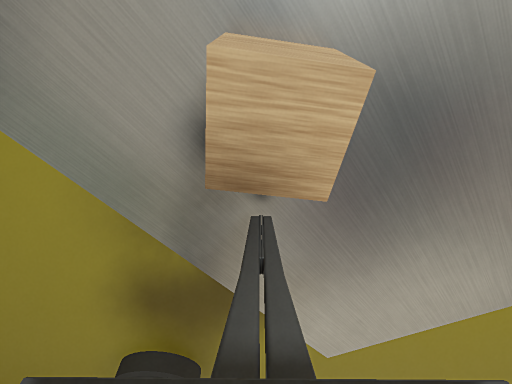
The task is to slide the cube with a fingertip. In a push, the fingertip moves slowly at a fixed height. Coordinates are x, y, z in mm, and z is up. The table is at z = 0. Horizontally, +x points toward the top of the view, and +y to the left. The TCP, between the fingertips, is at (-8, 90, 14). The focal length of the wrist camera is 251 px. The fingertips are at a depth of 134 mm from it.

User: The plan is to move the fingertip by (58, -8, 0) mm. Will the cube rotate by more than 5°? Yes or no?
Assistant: Yes

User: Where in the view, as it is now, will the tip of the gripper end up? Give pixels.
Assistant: (282, 114)

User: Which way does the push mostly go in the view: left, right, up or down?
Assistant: up

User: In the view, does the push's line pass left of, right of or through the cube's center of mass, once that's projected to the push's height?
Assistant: Right of it

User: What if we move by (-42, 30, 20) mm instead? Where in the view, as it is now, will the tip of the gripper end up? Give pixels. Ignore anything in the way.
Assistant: (208, 301)

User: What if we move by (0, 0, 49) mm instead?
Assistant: (262, 311)

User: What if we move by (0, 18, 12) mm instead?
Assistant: (225, 238)
